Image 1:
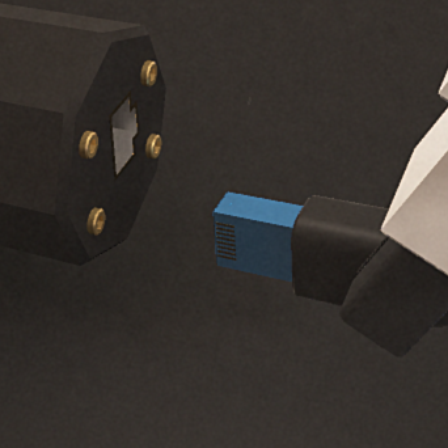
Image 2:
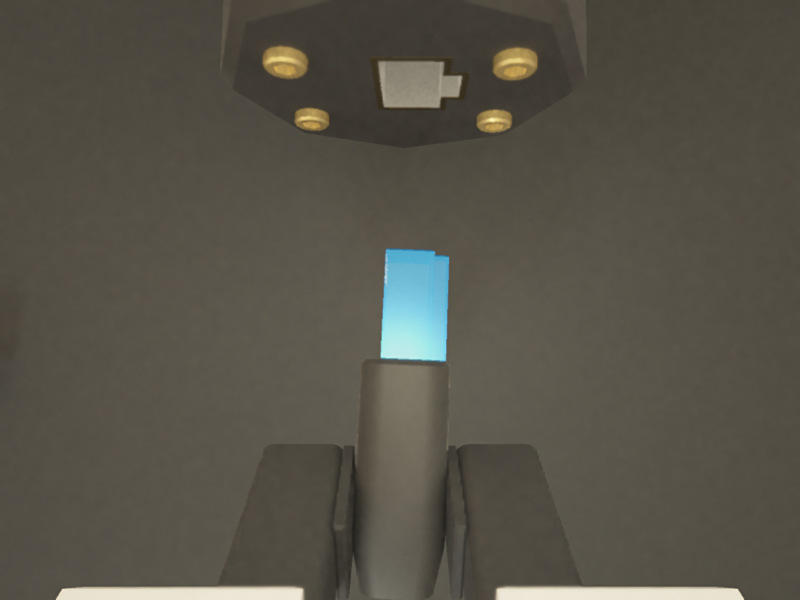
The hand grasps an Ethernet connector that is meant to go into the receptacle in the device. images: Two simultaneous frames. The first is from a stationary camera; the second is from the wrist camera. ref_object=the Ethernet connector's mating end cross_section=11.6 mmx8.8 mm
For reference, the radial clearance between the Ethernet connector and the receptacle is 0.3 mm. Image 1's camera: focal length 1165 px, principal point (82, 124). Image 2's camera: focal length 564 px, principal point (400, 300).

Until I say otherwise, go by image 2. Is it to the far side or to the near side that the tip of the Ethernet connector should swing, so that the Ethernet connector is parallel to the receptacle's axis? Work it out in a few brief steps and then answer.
If it were straight, the Ethernet connector would be seen about 82° from end-on
It's seen about 79° from end-on
Its rear end leans 82 - 79 = 3° to the near side, so its tip points to the far side
So: Near side

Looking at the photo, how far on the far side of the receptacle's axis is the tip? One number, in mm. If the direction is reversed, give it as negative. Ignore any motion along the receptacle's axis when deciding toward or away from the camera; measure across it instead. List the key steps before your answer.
Image 2: tip at (409, 256), receptacle at (411, 86)
Image 1: tip at (221, 228), receptacle at (122, 136)
Let g be the gap along the axis, d the offset away from image 2's camera, and s the offset to the right in image 2
s ≈ 0.2 mm
In image 2 it looks 23.2 mm out along the axis: 0.91 g + 0.42 d = 23.2
In image 1 it looks 12.7 mm across the axis (down is positive): 0.81 d - 0.58 s = 12.7
Solving: g = 18.2 mm, d = 15.8 mm
So: 15.8

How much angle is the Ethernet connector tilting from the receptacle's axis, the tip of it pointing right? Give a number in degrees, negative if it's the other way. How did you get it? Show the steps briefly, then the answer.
Tip at (409, 256)
30 mm back along its center line: (400, 468)
If it were straight, that would be at (405, 467)
The difference has a component of 4.7 px left
At about 7.12 px/mm, that's 4.7 / 7.12 = 0.7 mm
Its rear end leans asin(0.7 / 30) = 1° that way, so its tip points right
So: 1
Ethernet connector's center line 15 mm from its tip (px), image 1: (302, 245)
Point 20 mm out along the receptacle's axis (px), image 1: (228, 157)
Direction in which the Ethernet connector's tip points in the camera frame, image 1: [-0.88, -0.15, 0.46]
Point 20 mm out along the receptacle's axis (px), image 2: (408, 252)
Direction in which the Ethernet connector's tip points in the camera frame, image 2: [0.04, -0.99, 0.11]
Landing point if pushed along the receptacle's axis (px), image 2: (411, 133)
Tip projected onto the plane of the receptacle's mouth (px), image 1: (128, 207)

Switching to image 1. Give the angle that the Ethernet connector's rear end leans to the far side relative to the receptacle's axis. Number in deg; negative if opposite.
-3

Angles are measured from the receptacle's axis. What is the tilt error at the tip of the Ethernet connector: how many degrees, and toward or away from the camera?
3° away from the camera

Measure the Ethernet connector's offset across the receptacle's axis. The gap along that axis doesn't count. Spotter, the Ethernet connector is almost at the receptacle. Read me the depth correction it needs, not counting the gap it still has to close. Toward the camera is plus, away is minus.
+9.7 mm

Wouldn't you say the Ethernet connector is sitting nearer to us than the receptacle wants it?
No
